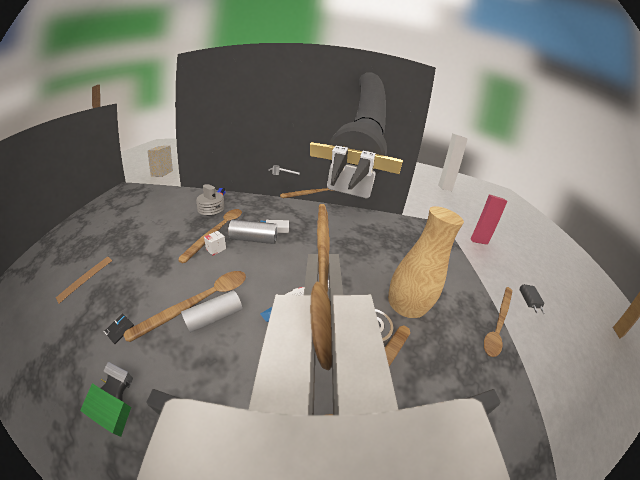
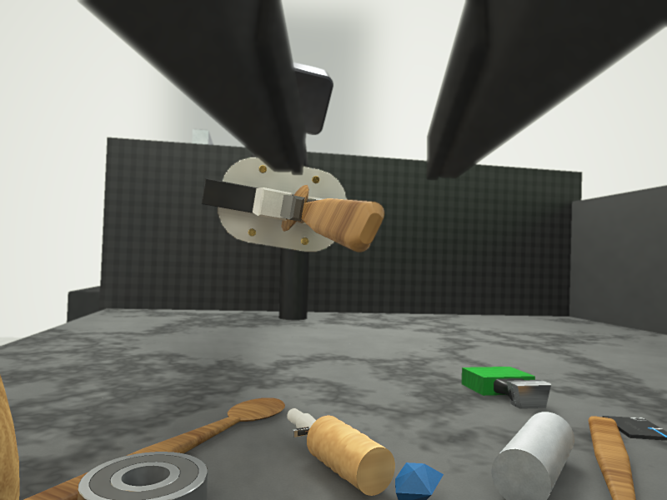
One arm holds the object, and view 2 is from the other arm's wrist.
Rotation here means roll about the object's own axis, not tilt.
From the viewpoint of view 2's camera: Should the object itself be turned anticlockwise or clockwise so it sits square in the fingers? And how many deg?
anticlockwise, 16 deg
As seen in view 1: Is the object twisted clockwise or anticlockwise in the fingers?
anticlockwise
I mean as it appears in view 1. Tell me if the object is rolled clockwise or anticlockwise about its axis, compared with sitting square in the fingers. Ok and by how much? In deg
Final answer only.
anticlockwise, 16 deg
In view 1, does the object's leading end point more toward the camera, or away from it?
away
